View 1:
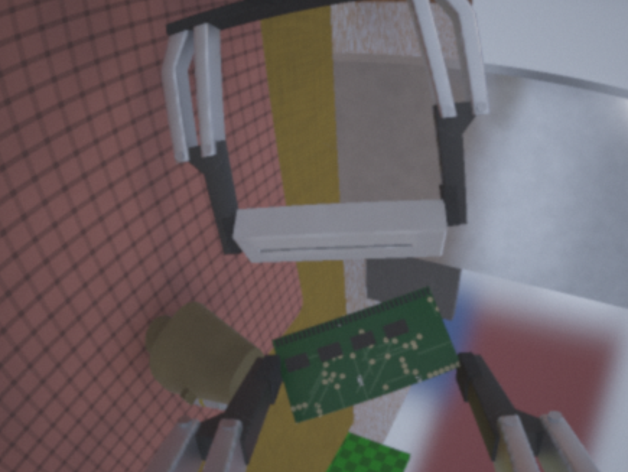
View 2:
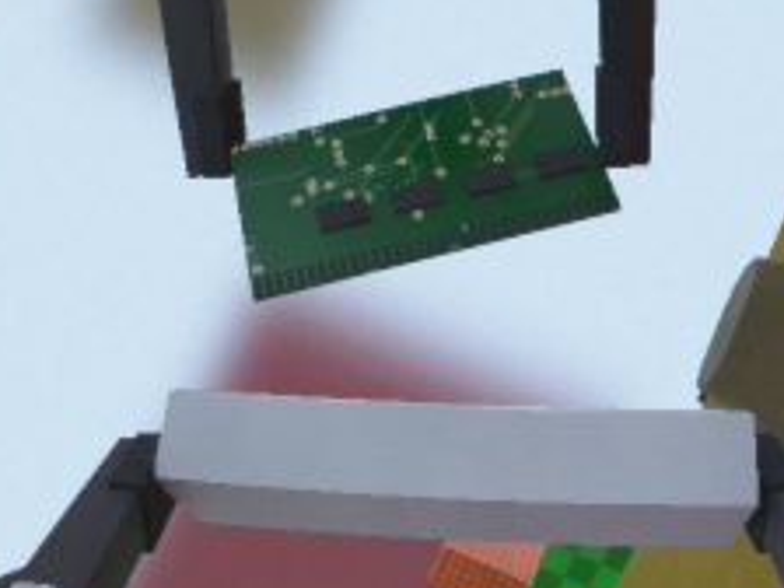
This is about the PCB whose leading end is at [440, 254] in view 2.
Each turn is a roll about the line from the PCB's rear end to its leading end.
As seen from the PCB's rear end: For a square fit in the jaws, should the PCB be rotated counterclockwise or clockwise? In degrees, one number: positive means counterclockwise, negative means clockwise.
-4
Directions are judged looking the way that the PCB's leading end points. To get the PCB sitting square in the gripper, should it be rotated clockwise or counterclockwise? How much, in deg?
Clockwise, 4°
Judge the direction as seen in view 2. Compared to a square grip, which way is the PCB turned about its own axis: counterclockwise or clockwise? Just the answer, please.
Clockwise
